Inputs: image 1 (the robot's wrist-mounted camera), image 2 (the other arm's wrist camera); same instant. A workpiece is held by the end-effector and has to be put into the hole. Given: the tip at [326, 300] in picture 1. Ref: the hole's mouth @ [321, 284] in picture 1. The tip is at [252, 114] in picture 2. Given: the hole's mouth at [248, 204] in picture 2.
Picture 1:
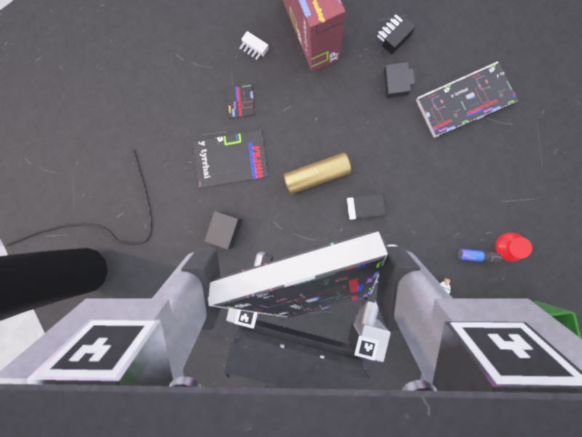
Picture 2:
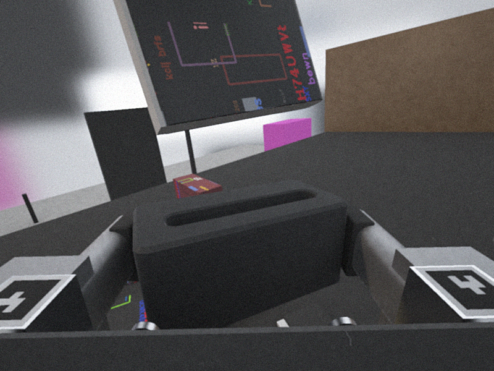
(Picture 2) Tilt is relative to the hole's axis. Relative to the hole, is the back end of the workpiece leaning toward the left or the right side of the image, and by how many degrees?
Toward the left side, 16 degrees
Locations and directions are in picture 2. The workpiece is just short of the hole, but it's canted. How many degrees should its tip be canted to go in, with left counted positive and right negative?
+16°
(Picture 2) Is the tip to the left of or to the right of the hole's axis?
right
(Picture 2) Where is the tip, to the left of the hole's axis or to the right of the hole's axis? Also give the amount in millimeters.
2 mm right
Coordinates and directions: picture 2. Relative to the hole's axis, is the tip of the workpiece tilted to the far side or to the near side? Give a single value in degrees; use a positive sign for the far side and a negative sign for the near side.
-14
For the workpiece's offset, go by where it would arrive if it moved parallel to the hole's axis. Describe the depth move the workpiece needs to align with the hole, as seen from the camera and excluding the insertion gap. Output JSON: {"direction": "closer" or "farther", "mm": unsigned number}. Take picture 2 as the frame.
{"direction": "farther", "mm": 5}
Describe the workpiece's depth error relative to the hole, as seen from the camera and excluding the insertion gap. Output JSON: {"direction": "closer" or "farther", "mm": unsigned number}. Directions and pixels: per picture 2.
{"direction": "closer", "mm": 5}
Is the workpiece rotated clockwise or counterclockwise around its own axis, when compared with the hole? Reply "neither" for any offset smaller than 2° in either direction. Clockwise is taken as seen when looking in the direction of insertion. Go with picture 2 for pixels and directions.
counterclockwise
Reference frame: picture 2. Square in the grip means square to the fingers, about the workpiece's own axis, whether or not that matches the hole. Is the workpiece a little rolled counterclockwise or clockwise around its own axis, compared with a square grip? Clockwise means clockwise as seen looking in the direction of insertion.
counterclockwise
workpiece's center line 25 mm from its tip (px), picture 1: [323, 296]
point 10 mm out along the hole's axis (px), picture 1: [322, 286]
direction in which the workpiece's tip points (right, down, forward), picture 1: [0.24, 0.34, 0.91]
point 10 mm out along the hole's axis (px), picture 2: [247, 180]
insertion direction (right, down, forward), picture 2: [0.04, 0.95, 0.31]
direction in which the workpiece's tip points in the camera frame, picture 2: [0.29, 0.95, 0.06]
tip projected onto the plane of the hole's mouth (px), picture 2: [254, 209]
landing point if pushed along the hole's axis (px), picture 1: [322, 290]
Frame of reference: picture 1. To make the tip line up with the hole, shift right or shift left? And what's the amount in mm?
1 mm left
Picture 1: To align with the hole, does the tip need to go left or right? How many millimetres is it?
1 mm left
